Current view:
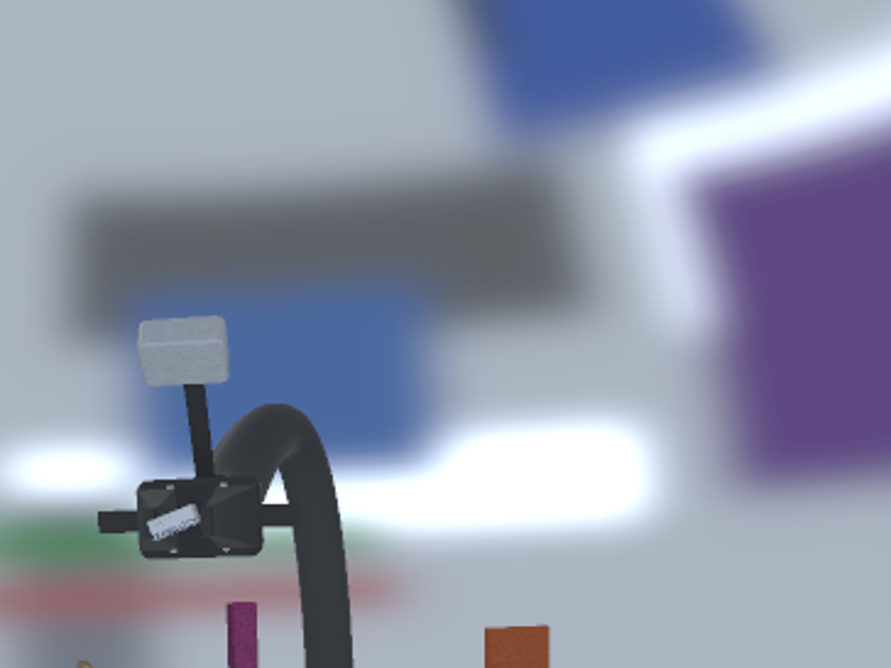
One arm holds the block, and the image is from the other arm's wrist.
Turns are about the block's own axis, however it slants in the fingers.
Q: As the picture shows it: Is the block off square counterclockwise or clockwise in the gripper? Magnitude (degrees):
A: Counterclockwise, 19°
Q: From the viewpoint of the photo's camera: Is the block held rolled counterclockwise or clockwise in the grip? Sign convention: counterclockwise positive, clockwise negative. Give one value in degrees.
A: +19
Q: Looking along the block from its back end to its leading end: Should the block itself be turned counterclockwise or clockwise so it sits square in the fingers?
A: Counterclockwise
